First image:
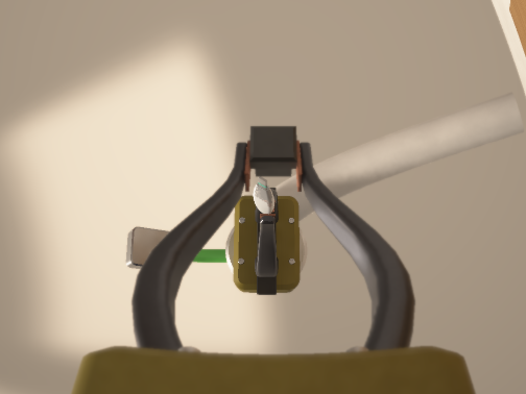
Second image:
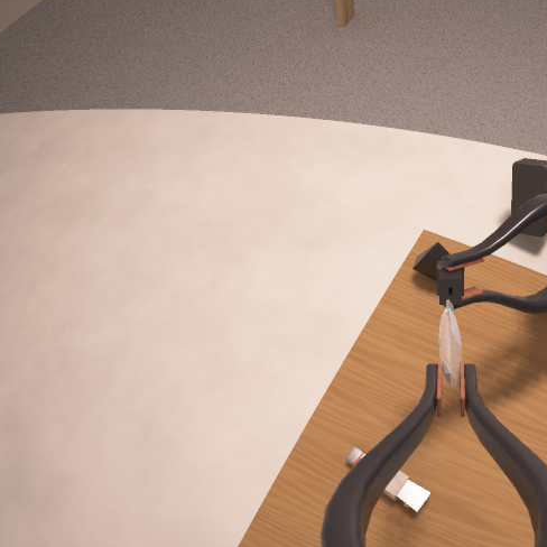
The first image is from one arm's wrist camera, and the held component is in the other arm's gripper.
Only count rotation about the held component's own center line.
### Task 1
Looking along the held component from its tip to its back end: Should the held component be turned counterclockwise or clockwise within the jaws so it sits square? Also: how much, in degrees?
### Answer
counterclockwise, 32°

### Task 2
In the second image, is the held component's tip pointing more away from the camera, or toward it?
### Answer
away

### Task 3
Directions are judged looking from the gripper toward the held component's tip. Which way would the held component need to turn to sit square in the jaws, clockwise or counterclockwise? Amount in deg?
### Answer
clockwise, 32°

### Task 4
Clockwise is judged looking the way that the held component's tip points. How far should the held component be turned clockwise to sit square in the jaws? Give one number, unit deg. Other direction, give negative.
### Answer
32

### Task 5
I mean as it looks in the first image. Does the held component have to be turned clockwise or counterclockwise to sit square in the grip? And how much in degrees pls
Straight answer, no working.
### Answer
counterclockwise, 32°
